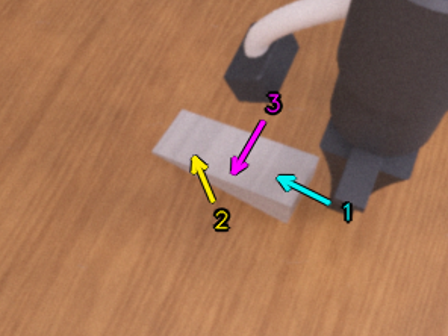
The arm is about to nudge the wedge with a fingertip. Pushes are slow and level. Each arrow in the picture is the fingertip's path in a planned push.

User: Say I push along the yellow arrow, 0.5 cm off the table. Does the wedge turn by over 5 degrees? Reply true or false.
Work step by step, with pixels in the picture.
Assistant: The push goes from [212, 200] to [194, 158].
In the picture, it goes mostly up.
The center of mass is at [250, 167].
The push's line passes left of the center of mass.
Pushing up, left of the center of mass, turns it clockwise.
Answer: true
